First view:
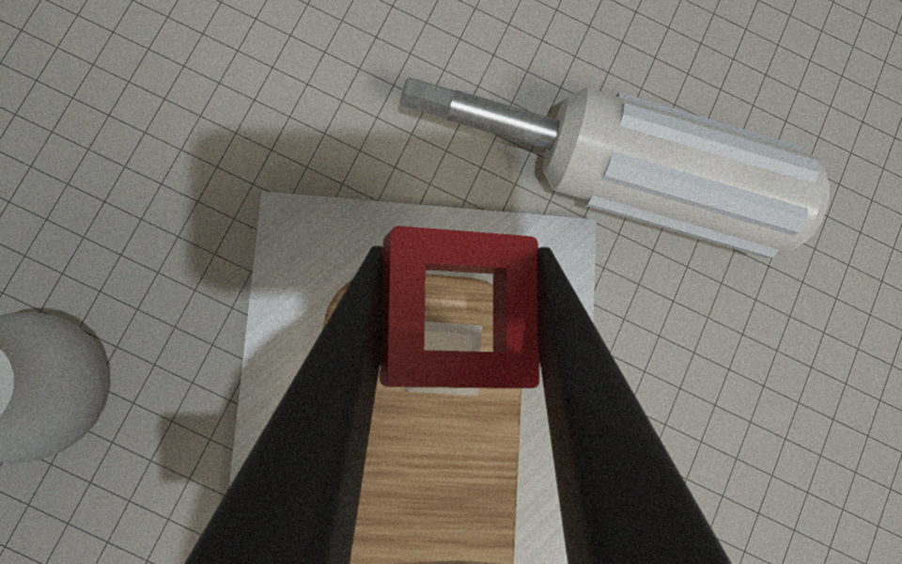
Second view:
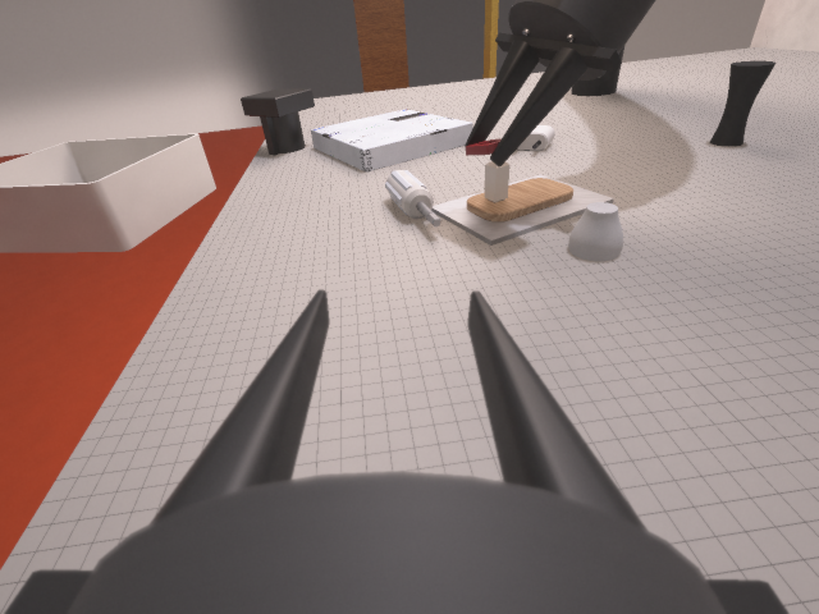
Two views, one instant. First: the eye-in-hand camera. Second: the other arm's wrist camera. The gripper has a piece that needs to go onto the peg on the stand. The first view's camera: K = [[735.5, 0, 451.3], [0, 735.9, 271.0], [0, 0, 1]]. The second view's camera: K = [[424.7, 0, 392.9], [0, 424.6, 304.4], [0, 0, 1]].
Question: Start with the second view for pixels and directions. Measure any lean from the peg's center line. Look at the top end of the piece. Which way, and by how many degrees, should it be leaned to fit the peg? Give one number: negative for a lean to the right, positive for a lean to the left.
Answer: -8°
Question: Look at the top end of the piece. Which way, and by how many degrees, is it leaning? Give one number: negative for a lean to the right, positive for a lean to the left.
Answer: +8°
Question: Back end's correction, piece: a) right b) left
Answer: a
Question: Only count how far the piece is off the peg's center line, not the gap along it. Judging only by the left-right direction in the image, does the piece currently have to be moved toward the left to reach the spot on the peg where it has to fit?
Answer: No
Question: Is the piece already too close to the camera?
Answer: Yes
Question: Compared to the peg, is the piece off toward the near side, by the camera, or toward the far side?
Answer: Toward the near side, 3.9 mm.
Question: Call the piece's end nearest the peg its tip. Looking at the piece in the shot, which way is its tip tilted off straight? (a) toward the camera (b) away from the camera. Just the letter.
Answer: a
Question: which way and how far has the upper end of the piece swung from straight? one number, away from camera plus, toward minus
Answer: +9°
